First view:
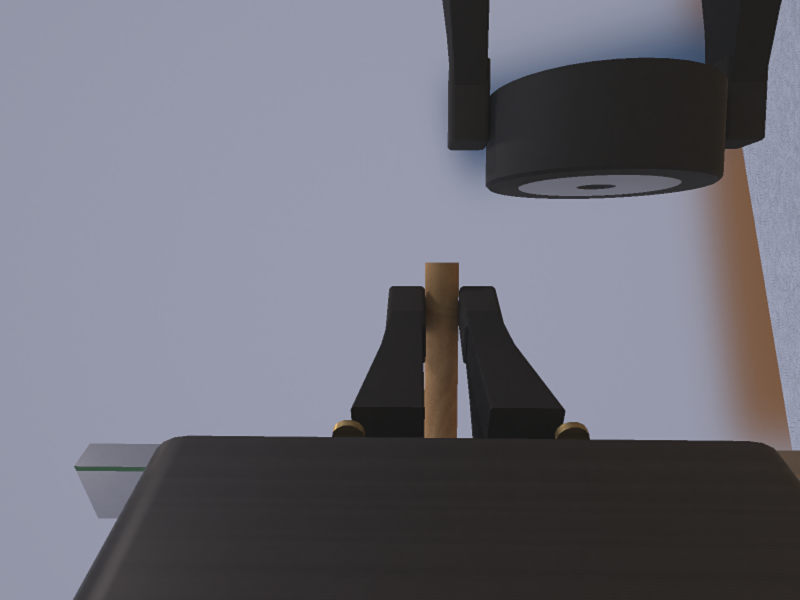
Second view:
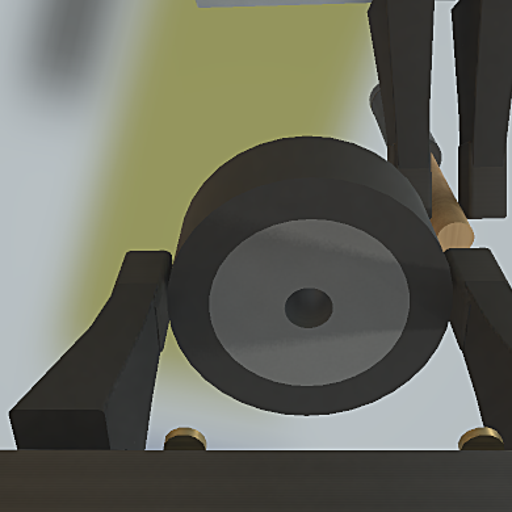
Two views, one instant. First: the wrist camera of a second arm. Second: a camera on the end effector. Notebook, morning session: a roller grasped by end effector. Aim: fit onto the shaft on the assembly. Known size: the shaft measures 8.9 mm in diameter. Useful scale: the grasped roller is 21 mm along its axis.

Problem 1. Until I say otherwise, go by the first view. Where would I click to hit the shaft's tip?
(442, 262)

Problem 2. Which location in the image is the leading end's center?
(595, 186)

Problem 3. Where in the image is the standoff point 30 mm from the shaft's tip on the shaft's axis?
(443, 145)

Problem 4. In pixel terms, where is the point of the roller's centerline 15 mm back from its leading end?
(597, 124)

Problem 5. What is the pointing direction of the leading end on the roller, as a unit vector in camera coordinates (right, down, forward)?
[-0.01, 1.00, 0.07]

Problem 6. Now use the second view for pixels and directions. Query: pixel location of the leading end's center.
(304, 253)

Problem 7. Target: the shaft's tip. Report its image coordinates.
(455, 238)

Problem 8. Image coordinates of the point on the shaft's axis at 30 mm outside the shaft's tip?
(489, 309)

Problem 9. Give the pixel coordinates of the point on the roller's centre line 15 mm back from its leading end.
(307, 291)

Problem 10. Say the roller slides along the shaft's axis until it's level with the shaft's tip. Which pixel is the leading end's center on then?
(301, 214)

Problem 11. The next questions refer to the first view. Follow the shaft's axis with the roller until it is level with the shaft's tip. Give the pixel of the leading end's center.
(593, 262)

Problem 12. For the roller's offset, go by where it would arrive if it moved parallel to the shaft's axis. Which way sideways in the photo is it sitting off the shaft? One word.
right

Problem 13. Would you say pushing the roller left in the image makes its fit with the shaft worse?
No

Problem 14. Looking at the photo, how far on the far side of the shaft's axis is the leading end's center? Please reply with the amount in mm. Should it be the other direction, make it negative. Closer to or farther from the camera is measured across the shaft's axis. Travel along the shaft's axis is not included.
-1

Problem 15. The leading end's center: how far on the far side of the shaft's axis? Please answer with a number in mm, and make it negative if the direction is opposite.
-1

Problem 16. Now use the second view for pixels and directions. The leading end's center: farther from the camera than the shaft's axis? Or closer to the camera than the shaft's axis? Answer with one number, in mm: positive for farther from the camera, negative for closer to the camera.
-18

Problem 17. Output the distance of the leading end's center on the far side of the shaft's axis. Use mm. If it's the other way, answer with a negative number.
-18

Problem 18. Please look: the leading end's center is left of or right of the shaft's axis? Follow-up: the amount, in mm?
33 mm left

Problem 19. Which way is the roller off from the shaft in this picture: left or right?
left
